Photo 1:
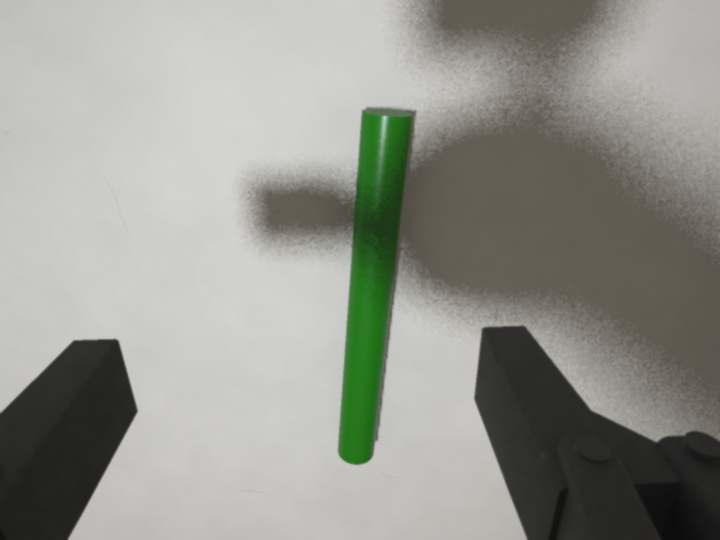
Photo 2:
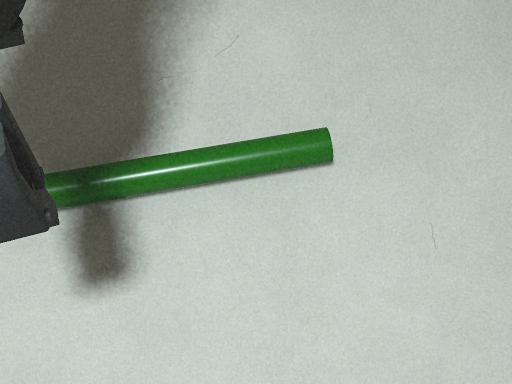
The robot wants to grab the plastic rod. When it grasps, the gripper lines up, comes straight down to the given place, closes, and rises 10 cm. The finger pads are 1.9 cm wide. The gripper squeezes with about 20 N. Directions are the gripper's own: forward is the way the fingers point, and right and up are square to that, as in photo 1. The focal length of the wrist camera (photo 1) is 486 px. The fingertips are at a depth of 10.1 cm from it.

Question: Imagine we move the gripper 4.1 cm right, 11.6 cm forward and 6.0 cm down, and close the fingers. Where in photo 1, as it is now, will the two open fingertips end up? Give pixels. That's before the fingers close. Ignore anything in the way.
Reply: [339, 322] and [489, 317]

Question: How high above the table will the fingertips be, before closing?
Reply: 1.0 cm

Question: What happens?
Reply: It's held firmly, and lifts cleanly.

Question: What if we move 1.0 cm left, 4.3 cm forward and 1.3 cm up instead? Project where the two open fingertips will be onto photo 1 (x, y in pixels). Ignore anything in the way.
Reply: [144, 240] and [408, 233]

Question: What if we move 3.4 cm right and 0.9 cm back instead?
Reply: [289, 402] and [662, 389]
